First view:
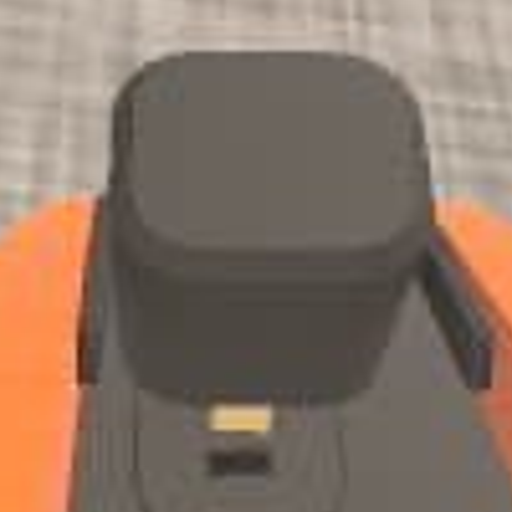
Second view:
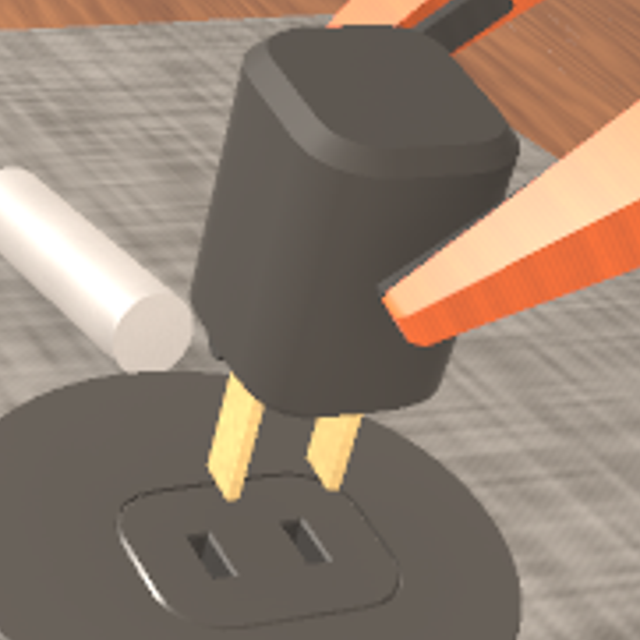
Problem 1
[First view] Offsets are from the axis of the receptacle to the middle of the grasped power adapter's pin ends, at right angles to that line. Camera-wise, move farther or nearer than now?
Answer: Nearer
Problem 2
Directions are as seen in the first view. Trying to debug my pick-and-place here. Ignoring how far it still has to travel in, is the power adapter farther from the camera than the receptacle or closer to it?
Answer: Farther
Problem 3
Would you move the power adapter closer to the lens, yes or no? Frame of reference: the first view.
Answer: Yes
